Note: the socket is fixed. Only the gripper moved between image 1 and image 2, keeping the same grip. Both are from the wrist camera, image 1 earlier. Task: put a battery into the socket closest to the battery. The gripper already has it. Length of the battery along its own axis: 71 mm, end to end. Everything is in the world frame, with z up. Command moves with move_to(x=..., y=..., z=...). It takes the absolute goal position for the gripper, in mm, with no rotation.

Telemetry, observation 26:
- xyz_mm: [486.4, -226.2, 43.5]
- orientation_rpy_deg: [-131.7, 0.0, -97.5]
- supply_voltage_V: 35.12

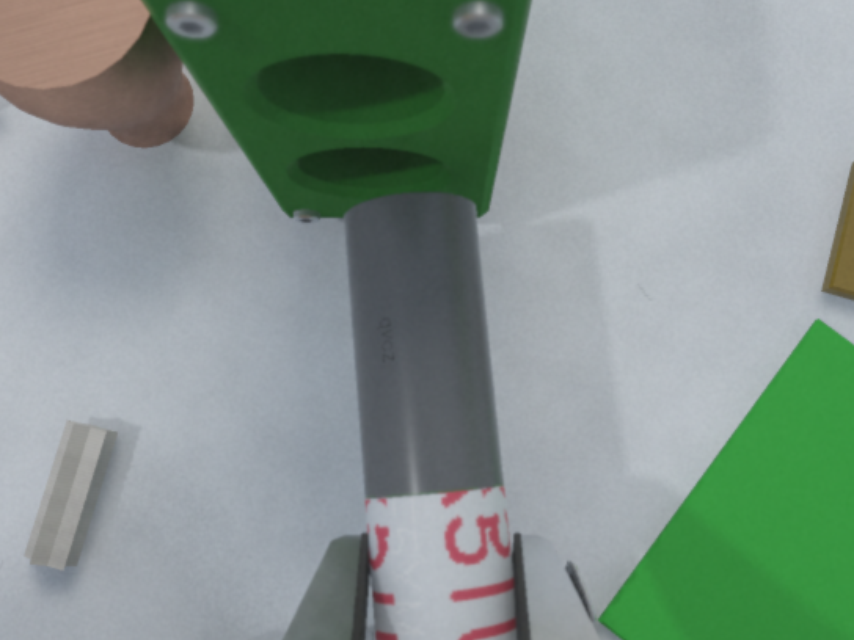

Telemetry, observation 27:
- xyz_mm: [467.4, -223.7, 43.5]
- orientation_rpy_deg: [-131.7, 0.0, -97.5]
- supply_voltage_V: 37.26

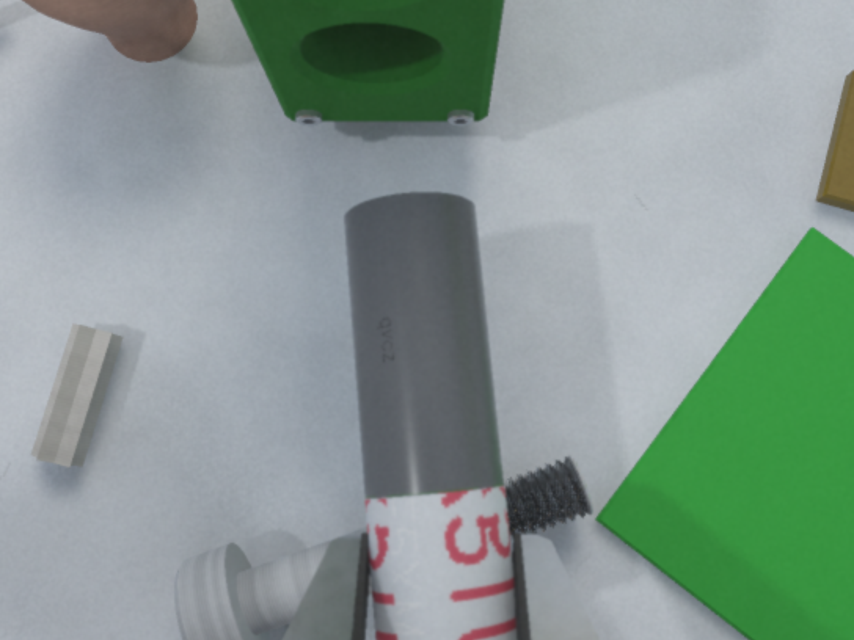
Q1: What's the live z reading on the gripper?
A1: 43.5 mm

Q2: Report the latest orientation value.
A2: [-131.7, 0.0, -97.5]
